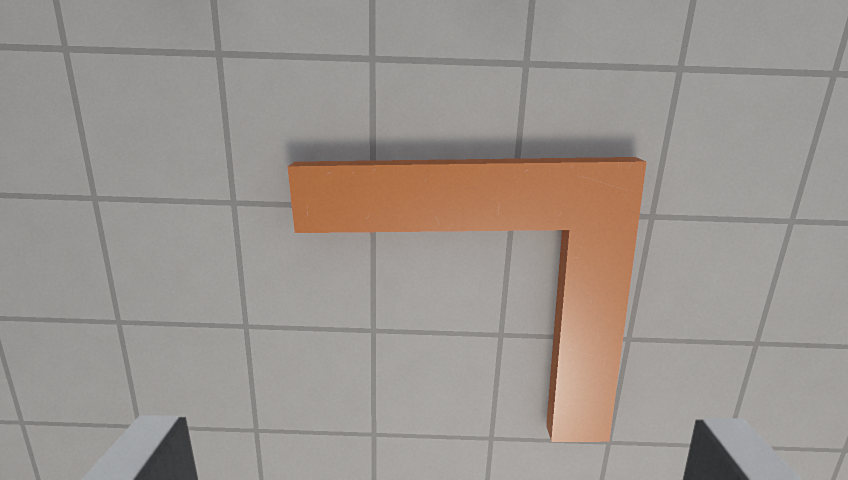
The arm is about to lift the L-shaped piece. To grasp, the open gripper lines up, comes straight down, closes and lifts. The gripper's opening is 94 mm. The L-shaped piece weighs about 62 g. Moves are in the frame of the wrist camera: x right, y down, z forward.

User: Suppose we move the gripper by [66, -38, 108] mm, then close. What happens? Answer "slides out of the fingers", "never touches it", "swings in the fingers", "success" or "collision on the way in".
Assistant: success

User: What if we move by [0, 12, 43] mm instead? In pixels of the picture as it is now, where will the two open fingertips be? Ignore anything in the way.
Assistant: [267, 430] and [602, 432]

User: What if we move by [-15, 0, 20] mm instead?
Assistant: [169, 419] and [572, 421]

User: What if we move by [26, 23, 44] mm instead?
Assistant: [361, 470] and [694, 472]

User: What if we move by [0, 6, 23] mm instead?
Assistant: [239, 442] and [633, 444]
